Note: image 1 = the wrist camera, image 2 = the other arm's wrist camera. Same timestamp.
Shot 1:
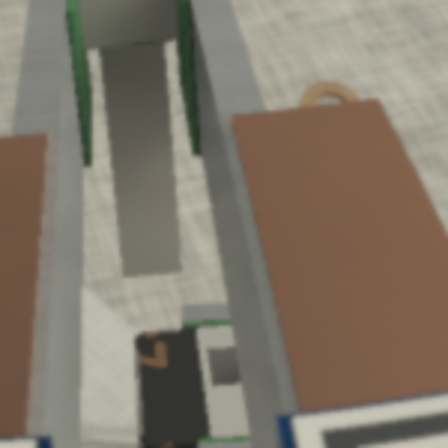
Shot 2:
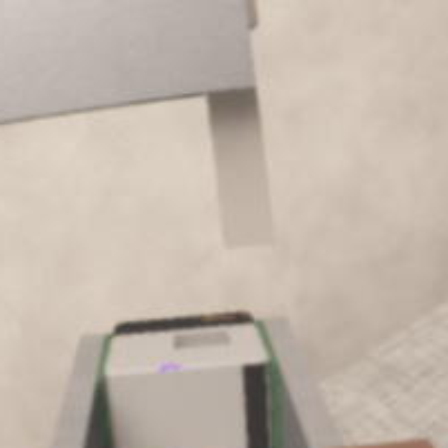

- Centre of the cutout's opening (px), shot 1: (239, 363)
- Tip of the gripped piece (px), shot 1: (150, 258)
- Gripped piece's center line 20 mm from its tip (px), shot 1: (141, 152)
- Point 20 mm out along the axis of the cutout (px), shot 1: (241, 261)
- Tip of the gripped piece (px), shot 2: (248, 243)
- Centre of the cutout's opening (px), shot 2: (201, 338)
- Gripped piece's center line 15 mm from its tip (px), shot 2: (239, 167)
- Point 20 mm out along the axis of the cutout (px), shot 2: (192, 230)
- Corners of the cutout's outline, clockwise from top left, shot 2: (174, 332), (225, 328), (229, 343), (175, 348)
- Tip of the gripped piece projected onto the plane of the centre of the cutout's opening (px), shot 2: (253, 313)
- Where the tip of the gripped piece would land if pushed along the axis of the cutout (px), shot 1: (153, 328)
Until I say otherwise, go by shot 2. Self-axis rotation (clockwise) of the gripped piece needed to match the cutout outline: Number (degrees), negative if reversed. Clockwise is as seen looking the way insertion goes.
0
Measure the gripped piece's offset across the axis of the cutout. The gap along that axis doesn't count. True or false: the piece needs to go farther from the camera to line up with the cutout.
False
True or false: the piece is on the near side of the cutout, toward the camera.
False
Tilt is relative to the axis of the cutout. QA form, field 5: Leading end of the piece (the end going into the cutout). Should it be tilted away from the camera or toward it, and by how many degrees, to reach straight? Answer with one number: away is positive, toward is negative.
2°
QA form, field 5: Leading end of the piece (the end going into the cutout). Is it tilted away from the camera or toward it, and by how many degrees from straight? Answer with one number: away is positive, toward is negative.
-2°
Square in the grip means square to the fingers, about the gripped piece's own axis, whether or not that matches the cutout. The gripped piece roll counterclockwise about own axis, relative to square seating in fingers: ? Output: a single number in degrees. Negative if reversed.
0
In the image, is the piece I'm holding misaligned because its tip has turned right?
Yes
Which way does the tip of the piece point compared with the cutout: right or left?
Right
